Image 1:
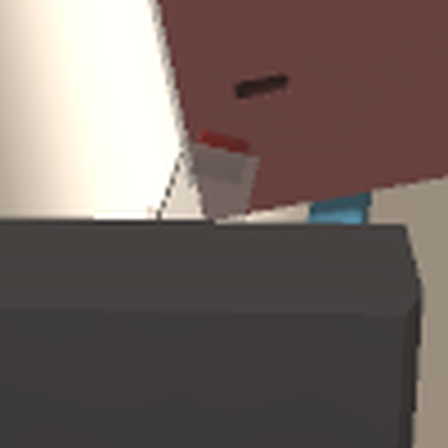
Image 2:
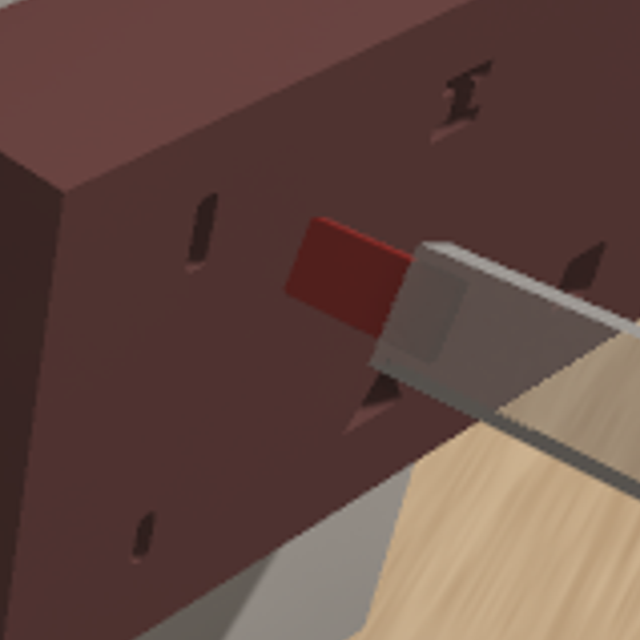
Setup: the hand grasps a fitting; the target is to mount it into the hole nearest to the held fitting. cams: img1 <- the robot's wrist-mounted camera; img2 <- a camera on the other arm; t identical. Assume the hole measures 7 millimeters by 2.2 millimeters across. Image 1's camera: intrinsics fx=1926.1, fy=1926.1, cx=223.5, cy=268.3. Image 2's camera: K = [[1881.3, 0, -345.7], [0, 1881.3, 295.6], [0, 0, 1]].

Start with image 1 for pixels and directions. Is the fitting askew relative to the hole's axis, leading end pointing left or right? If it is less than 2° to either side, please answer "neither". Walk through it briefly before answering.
Leading end at (225, 140)
20 mm back along its center line: (208, 198)
If it were straight, that would be at (227, 197)
The difference has a component of 19.8 px left
At about 8.85 px/mm, that's 19.8 / 8.85 = 2.2 mm
Its tail end leans asin(2.2 / 20) = 6° that way, so its leading end points right
So: Right
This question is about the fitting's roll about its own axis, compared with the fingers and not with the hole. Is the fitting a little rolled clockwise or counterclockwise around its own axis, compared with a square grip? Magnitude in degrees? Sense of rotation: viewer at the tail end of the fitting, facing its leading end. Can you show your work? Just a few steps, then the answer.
Across its leading end, its midline runs from (201, 134) to (249, 146)
Square in the fingers, that would run from (200, 139) to (250, 141)
So it's rolled about 12° clockwise
So: Clockwise, 12°
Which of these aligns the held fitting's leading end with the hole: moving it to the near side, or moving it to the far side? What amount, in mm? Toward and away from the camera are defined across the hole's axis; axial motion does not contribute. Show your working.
Image 1: leading end at (225, 140), hole at (262, 87)
Image 2: leading end at (302, 254), hole at (202, 233)
Let g be the gap along the axis, d the offset away from image 1's camera, and s the offset to the right in image 1
s ≈ -5.0 mm
In image 1 it looks 6.0 mm out along the axis: 0.3 g + 0.95 d + 0.03 s = 6.0
In image 2 it looks 6.7 mm out along the axis: 0.87 g - 0.4 d + 0.27 s = 6.7
Solving: g = 10.7 mm, d = 3.1 mm
So: Near side, 3.1 mm
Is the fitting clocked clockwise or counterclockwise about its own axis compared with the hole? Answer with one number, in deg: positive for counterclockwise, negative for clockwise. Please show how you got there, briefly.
Across its leading end, its midline runs from (201, 134) to (249, 146)
Matched to the hole, that would run from (201, 144) to (250, 136)
So it's rolled about 24° clockwise
So: -24
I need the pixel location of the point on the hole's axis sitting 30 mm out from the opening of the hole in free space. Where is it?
(269, 166)
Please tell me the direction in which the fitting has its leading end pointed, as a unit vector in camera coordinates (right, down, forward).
[0.10, -0.39, 0.92]
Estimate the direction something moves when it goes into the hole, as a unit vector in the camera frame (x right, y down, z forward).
[-0.01, -0.38, 0.92]
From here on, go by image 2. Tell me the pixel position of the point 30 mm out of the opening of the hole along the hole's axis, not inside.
(540, 441)
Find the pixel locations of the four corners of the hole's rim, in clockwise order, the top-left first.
(199, 201), (219, 191), (205, 263), (185, 273)
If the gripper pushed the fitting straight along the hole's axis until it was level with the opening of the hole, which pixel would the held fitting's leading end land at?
(190, 187)
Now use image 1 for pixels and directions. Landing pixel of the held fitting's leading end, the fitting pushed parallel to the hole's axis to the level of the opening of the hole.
(224, 113)
